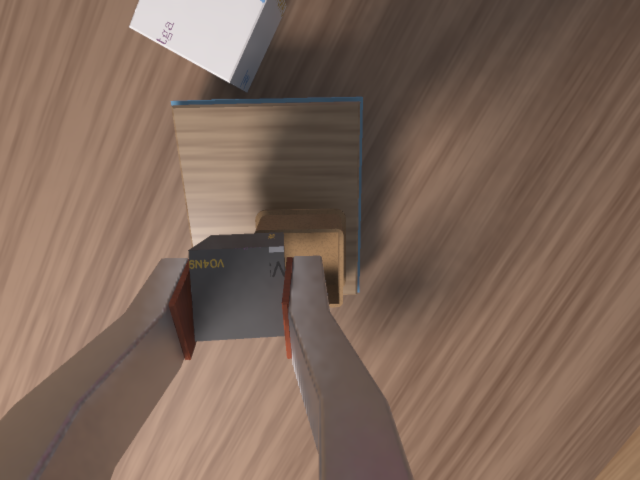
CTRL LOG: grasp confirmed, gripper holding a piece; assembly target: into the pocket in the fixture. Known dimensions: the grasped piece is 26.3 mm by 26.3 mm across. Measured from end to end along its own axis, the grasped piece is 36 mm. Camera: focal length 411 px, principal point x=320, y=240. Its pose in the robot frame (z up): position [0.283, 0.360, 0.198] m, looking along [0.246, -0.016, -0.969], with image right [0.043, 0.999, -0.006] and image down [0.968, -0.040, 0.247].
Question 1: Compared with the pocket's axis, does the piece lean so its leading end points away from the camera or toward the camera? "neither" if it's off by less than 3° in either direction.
away

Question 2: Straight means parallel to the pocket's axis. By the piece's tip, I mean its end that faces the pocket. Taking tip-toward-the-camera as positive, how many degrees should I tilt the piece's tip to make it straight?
15 degrees

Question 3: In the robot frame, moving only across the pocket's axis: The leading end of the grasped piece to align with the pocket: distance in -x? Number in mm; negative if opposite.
-4.4

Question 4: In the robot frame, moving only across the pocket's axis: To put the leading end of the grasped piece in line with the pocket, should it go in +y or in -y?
+y

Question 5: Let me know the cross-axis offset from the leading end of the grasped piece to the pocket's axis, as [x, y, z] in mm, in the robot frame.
[4.4, 18.0, -0.5]

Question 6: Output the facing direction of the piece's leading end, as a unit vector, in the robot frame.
[0.12, -0.10, -0.99]

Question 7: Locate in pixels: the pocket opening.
x=299, y=270

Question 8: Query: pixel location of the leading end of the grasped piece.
x=249, y=268

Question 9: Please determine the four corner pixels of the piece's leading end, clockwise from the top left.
x=210, y=235, x=283, y=232, x=286, y=301, x=215, y=305

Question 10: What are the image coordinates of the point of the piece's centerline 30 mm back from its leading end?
x=241, y=288

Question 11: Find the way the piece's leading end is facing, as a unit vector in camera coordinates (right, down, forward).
[-0.09, -0.13, 0.99]

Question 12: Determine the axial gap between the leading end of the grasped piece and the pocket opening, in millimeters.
6.6 mm

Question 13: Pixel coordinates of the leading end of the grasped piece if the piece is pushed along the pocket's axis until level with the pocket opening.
x=252, y=261

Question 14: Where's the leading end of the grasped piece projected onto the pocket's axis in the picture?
x=298, y=277

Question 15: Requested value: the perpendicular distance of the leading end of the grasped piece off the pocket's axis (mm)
18.5 mm
